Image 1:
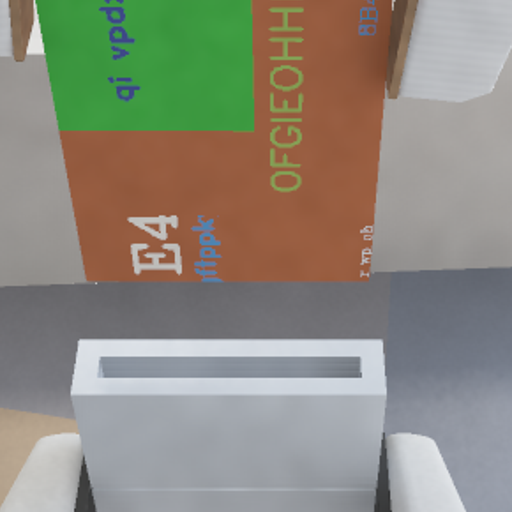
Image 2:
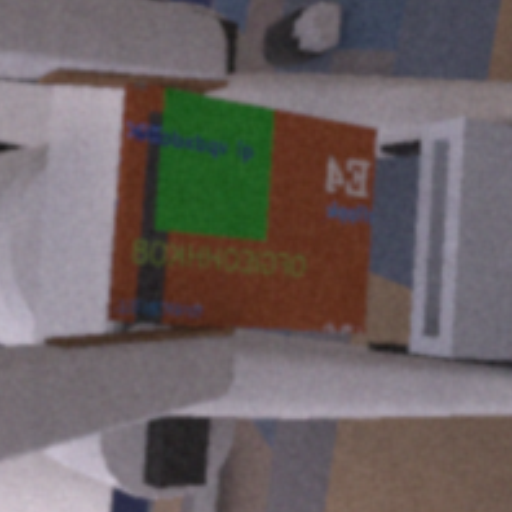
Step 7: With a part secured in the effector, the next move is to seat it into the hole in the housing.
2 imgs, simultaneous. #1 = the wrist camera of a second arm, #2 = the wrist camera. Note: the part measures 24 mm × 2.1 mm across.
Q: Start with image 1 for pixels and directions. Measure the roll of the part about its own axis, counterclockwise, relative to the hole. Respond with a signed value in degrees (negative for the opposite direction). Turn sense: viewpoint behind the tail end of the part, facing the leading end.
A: 0

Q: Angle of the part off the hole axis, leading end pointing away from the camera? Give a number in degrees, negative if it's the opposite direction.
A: 0

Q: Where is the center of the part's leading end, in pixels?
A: (228, 274)

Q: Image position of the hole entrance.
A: (229, 366)

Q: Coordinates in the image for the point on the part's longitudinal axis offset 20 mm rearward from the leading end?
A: (217, 57)

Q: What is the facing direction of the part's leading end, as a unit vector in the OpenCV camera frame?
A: [0.00, 0.60, 0.80]

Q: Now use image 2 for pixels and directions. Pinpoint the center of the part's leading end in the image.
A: (366, 230)

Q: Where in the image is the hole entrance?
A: (436, 236)

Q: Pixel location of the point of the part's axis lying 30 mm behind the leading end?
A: (137, 203)

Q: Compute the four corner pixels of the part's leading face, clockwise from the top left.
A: (366, 130), (378, 128), (366, 334), (354, 332)

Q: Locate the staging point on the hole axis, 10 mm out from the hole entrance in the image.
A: (374, 229)

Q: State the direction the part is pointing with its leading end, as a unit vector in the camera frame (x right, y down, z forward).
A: [0.86, 0.09, 0.50]

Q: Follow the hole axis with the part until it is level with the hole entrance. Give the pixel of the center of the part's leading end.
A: (436, 239)

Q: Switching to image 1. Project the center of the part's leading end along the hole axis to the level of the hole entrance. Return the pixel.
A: (232, 366)
